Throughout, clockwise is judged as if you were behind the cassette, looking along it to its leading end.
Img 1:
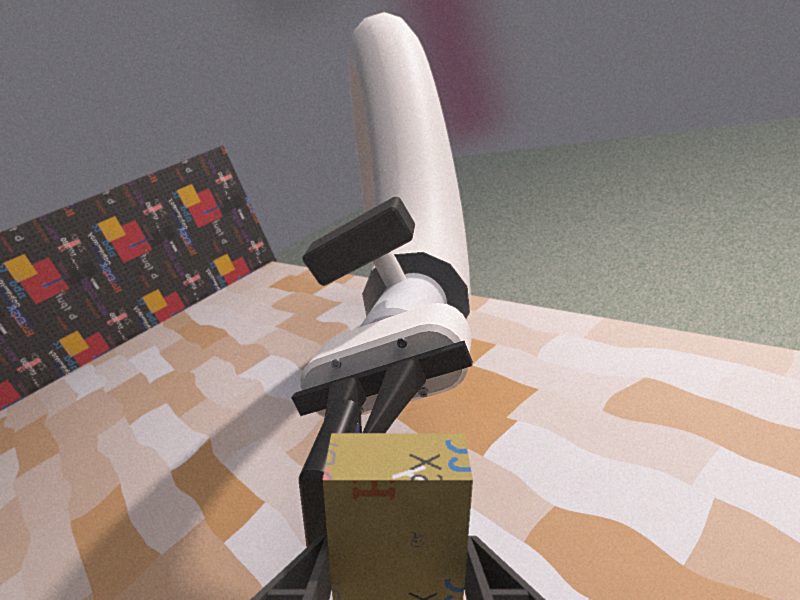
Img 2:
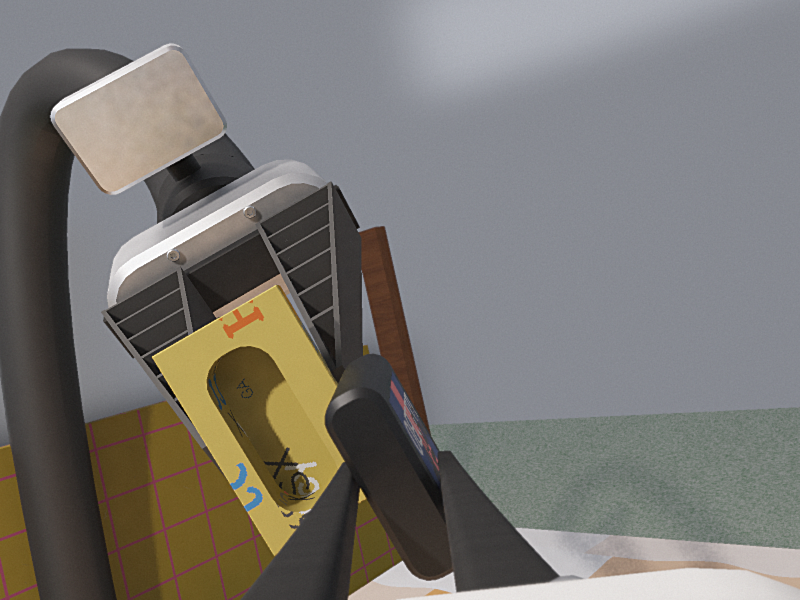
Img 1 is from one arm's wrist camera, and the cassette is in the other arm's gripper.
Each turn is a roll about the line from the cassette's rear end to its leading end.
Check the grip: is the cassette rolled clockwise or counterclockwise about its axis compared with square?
Counterclockwise
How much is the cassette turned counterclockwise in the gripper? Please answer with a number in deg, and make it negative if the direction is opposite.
23.0
